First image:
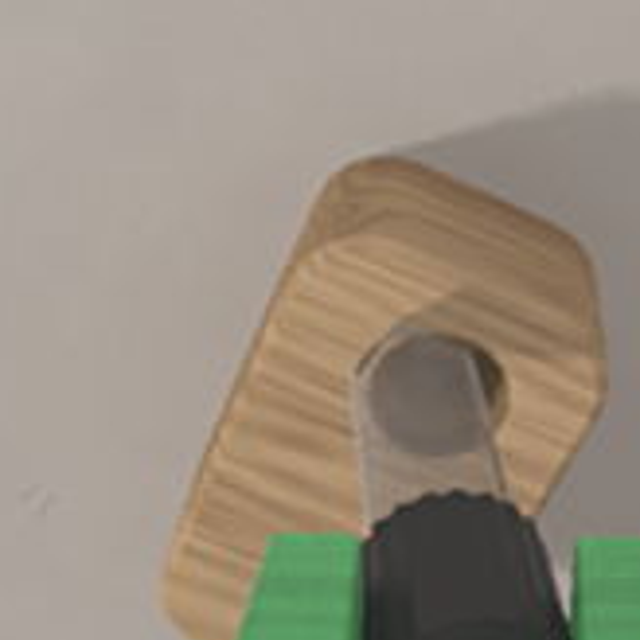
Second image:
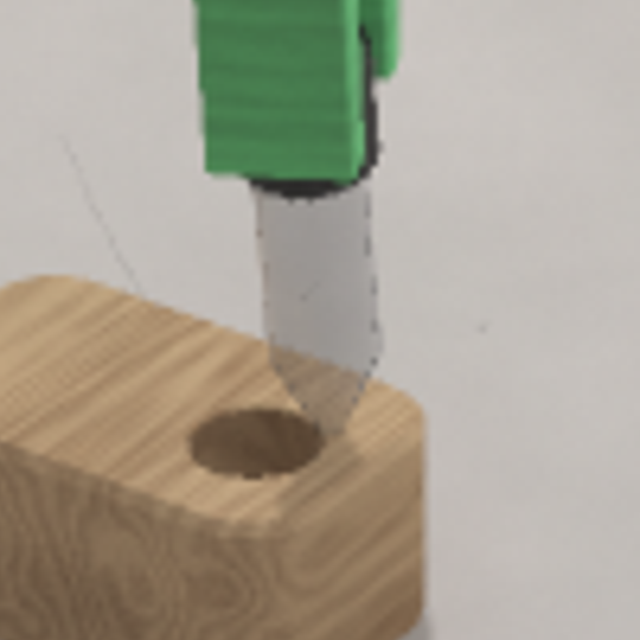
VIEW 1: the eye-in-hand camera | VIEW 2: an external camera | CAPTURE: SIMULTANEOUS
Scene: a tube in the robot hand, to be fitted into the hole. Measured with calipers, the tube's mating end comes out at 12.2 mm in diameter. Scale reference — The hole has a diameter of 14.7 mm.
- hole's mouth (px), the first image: (439, 398)
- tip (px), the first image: (404, 332)
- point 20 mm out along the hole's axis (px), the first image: (429, 506)
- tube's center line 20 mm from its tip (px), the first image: (425, 441)
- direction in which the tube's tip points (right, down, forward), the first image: [-0.12, -0.55, 0.83]
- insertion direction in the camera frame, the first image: [0.04, -0.52, 0.86]
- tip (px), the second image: (331, 426)
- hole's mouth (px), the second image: (255, 441)
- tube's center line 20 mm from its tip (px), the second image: (319, 287)
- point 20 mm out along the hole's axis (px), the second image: (254, 284)
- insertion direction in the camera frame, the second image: [-0.08, 0.91, 0.41]
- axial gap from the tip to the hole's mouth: 0.4 mm
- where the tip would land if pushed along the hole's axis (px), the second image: (331, 430)
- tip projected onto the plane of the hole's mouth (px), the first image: (404, 331)
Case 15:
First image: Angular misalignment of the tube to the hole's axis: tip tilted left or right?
left
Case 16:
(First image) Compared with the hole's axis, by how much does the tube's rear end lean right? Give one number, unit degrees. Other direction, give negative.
9
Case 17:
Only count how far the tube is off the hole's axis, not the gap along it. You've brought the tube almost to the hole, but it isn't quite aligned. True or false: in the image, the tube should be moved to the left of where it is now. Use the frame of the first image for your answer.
False
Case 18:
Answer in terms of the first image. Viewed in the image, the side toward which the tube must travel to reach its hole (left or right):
Right
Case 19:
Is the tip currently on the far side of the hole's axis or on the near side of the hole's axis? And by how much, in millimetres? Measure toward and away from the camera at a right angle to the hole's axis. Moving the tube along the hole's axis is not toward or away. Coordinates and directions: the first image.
7.4 mm to the near side
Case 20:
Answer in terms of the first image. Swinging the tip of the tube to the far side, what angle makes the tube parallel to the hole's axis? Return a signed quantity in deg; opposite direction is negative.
1
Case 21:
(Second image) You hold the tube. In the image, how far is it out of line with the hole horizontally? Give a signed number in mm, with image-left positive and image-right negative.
-8.3 mm
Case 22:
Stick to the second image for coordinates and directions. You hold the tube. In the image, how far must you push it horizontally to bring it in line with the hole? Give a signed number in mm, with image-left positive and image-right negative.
+8.3 mm
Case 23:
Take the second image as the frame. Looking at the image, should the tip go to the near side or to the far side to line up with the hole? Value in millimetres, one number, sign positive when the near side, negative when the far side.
2.0
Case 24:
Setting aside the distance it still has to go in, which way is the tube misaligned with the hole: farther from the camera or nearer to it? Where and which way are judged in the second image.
Farther
